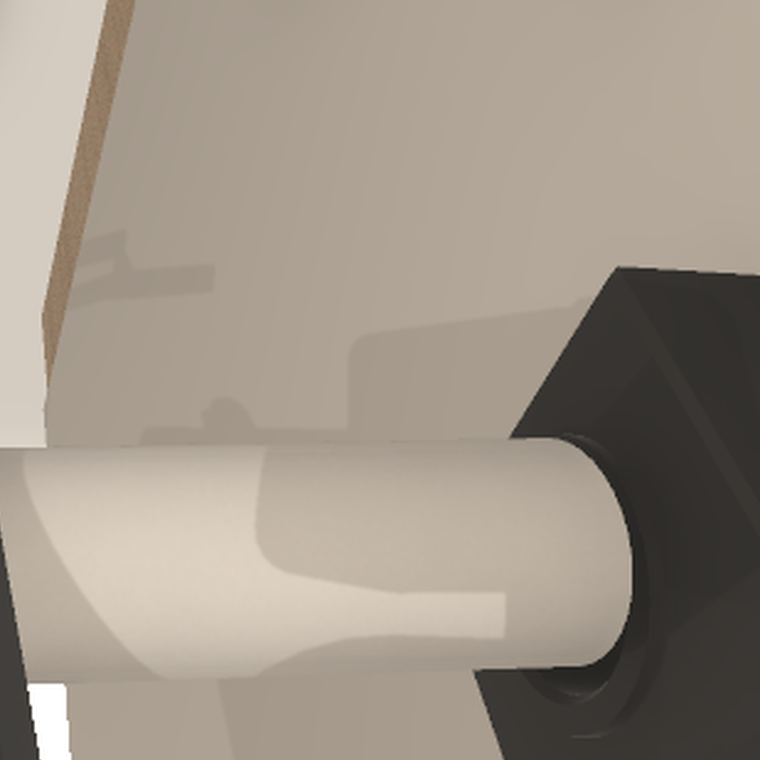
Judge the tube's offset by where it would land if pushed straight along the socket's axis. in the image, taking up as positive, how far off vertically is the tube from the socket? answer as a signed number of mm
+3.6 mm

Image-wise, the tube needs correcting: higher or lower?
Lower

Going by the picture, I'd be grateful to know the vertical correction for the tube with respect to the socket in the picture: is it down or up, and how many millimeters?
Down, 3.6 mm

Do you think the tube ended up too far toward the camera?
Yes

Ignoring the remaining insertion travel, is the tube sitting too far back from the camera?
No.

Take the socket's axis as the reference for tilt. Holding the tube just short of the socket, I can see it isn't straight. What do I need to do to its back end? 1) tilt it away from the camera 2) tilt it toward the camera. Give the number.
1

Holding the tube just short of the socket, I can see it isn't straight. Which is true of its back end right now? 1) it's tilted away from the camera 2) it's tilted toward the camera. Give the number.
2

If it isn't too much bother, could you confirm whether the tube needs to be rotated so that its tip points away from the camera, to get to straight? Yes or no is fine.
No

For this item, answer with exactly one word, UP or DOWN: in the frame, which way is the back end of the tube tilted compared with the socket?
DOWN

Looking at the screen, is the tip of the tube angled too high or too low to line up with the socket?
Too high
